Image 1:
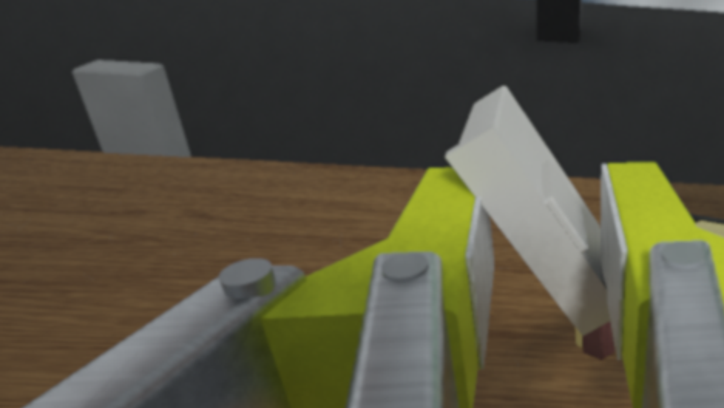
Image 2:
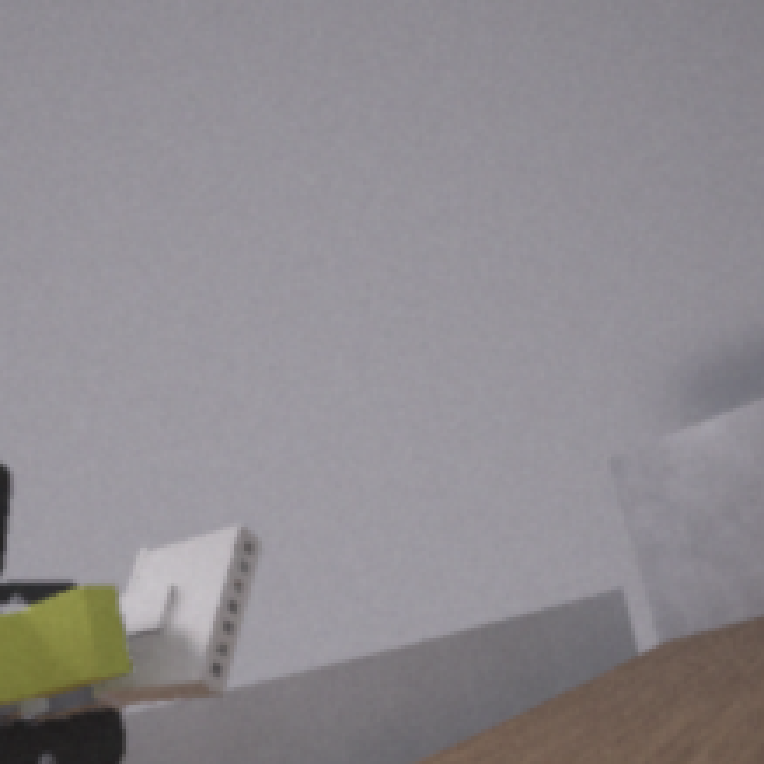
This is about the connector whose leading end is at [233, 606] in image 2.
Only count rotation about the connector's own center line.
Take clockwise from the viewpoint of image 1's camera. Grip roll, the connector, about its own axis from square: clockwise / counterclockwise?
Counterclockwise

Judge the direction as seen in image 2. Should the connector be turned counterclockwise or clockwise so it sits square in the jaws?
Counterclockwise

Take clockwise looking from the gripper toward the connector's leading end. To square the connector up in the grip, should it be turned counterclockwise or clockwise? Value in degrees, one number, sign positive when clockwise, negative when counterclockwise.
+31

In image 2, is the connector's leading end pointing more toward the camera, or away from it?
Toward
